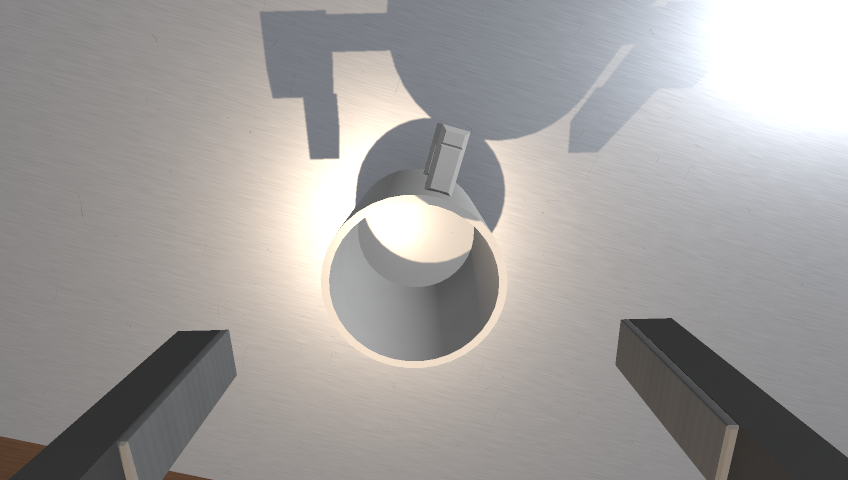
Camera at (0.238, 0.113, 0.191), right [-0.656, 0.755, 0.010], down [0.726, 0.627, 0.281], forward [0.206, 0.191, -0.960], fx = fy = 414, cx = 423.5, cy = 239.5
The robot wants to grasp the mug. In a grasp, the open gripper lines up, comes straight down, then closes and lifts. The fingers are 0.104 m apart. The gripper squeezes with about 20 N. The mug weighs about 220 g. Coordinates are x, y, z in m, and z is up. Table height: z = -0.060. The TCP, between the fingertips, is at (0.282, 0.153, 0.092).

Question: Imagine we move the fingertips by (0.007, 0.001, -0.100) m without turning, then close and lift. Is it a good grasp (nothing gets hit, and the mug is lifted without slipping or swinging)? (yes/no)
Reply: yes

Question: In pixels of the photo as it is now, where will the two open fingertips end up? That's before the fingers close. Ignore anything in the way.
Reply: (312, 254) and (517, 249)

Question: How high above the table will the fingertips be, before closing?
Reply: 0.052 m
